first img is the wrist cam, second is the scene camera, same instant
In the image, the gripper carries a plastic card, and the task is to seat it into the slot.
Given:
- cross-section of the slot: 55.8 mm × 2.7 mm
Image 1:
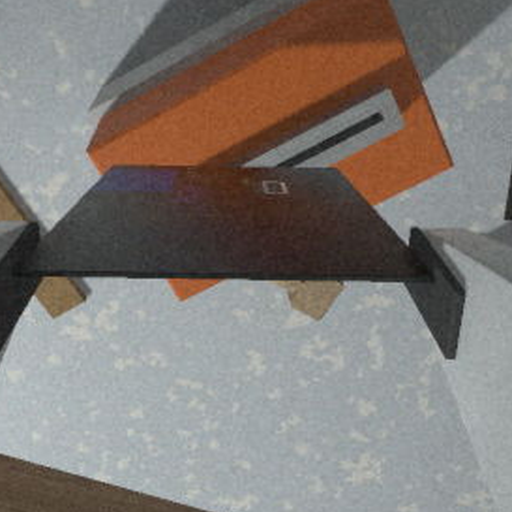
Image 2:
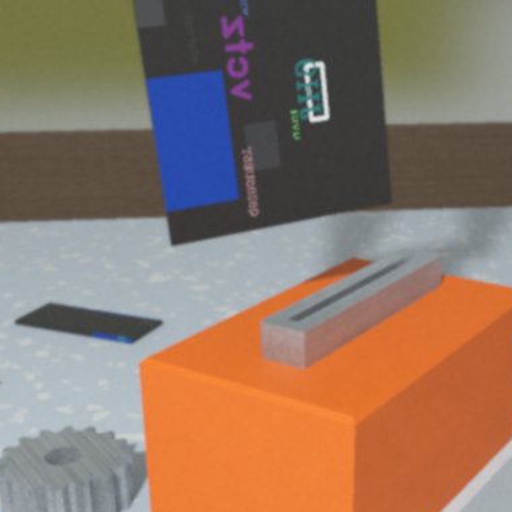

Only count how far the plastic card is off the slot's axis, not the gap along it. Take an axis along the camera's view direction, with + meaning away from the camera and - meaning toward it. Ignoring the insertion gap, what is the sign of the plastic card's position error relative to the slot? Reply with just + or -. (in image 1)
-
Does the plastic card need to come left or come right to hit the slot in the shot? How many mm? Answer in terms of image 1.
Right, 15 mm
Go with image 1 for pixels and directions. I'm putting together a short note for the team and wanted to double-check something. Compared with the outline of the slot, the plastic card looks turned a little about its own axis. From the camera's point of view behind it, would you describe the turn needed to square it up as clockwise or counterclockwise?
Counterclockwise
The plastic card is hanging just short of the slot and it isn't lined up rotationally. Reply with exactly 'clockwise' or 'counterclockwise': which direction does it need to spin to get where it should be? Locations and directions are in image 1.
counterclockwise
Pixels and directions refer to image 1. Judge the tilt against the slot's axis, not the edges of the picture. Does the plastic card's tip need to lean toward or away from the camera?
It needs to lean toward the camera.
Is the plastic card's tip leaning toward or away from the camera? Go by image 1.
It's leaning away from the camera.
